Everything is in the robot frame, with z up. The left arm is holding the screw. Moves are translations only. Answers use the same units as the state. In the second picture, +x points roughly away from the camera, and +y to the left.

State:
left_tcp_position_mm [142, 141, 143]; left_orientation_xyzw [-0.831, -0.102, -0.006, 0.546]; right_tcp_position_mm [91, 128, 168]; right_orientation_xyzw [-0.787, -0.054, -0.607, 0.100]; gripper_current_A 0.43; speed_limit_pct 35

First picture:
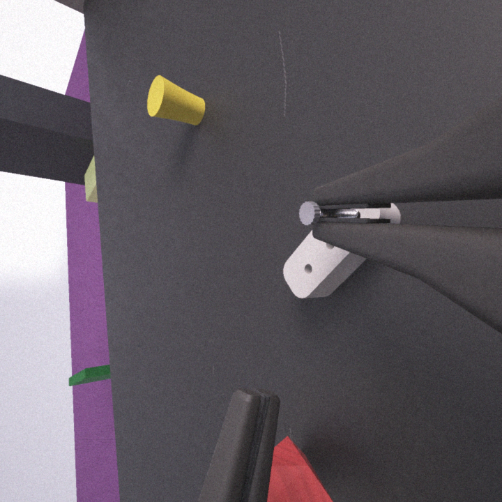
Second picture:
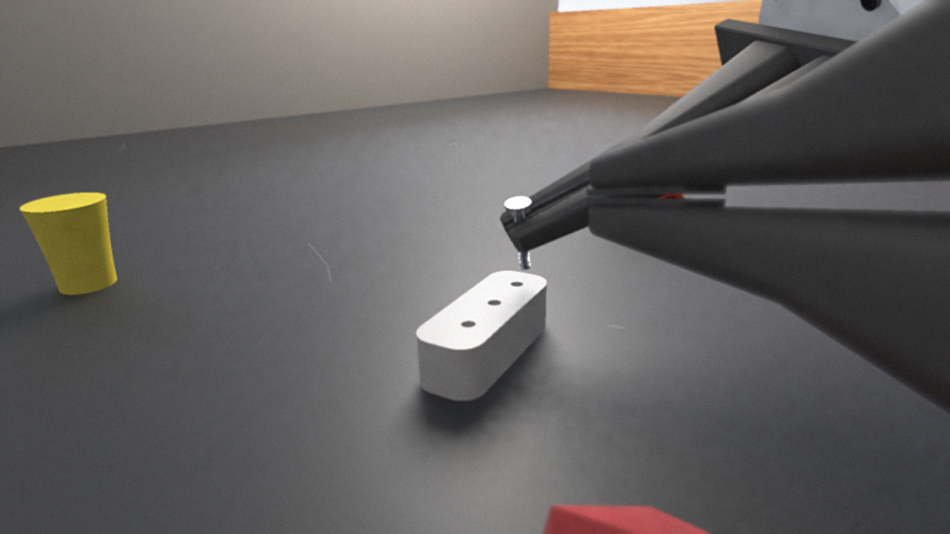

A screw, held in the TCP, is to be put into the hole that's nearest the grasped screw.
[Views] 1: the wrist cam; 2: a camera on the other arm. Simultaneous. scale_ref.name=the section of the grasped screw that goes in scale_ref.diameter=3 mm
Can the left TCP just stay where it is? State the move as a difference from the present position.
[0, 0, 0]

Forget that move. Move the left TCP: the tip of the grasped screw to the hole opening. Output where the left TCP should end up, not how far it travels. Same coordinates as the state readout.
[141, 144, 138]
